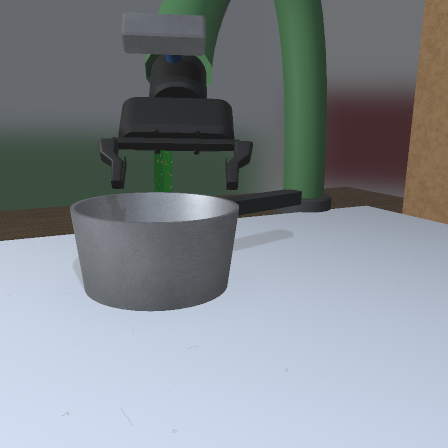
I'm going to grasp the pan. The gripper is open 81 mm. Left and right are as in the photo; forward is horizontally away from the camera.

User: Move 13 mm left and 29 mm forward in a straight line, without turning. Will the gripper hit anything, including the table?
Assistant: No.
